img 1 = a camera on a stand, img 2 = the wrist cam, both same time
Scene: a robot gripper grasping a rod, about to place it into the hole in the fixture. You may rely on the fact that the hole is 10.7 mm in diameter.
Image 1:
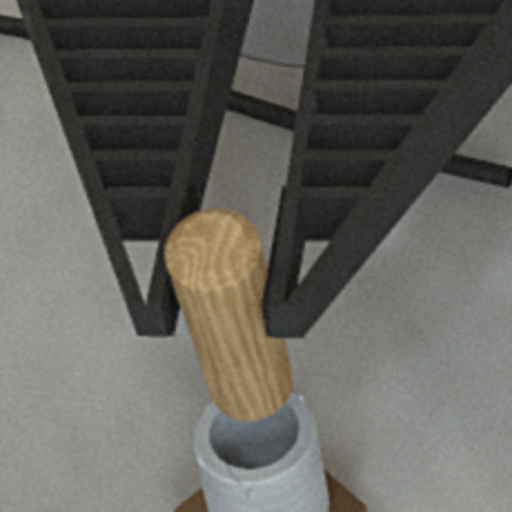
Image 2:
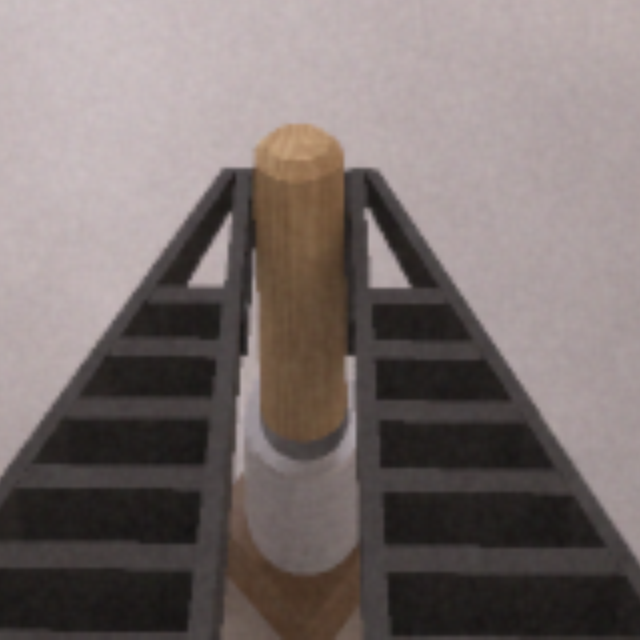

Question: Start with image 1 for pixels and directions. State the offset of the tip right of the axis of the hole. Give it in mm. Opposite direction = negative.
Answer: 0.9

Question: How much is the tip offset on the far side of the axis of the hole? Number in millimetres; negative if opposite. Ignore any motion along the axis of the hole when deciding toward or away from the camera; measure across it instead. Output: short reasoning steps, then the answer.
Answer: Image 1: tip at (252, 387), hole at (254, 431)
Image 2: tip at (304, 414), hole at (304, 413)
Let g be the gap along the axis, d the offset away from image 1's camera, and s the offset to the right in image 1
s ≈ 0.9 mm
In image 1 it looks 5.0 mm out along the axis: 0.6 g + 0.8 d = 5.0
In image 2 it looks 0.0 mm out along the axis: 0.58 g - 0.79 d - 0.21 s = 0.0
Solving: g = 4.4 mm, d = 3.0 mm
Final answer: 3.0

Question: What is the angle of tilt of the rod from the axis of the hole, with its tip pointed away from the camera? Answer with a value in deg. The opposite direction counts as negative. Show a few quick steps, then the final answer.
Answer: Tip at (252, 387)
30 mm back along its center line: (215, 259)
If it were straight, that would be at (218, 215)
The difference has a component of 39.1 px closer to the camera
At about 6.95 px/mm, that's 39.1 / 6.95 = 5.6 mm
Its top leans asin(5.6 / 30) = 11° that way, so its tip points farther from the camera
Final answer: 11

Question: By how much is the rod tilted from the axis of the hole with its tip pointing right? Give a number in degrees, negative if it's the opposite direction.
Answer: 2
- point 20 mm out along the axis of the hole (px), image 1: (232, 323)
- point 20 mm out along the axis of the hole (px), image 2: (303, 287)
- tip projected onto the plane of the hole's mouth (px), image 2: (304, 441)
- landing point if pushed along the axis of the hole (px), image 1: (257, 409)
